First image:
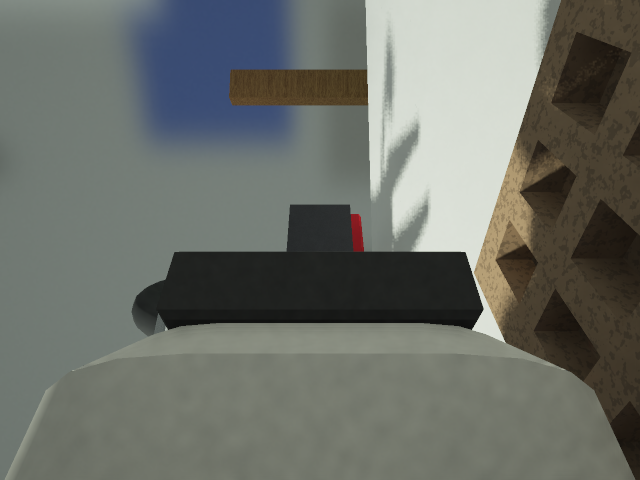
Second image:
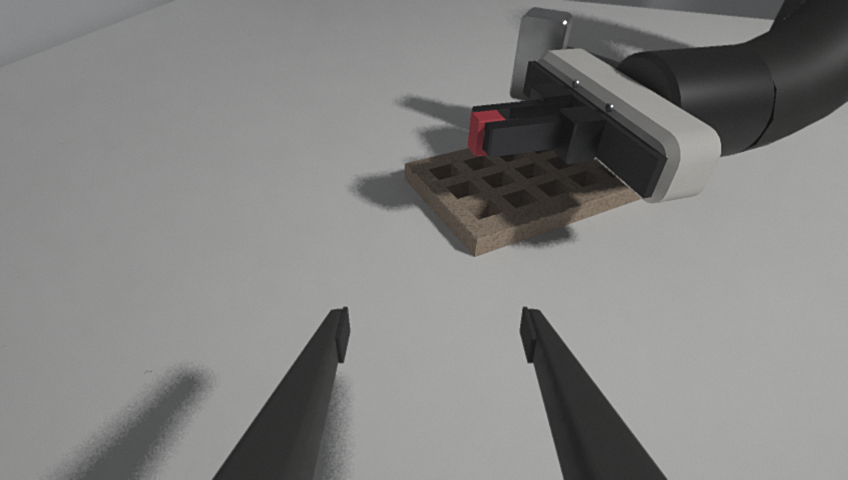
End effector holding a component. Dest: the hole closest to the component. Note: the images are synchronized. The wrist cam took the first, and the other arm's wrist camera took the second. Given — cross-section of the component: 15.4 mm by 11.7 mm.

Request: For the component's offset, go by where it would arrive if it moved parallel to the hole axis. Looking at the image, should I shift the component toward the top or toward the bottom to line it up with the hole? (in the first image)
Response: Shift it toward the bottom of the image.

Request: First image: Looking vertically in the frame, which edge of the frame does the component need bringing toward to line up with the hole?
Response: The bottom edge

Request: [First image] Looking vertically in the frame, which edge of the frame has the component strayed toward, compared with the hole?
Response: The top edge

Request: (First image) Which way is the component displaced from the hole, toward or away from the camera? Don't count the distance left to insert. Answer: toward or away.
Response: away

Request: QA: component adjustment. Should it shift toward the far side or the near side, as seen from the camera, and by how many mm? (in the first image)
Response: Near side, 5 mm

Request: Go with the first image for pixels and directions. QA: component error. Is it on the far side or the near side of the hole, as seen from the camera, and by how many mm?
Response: Far side, 5 mm
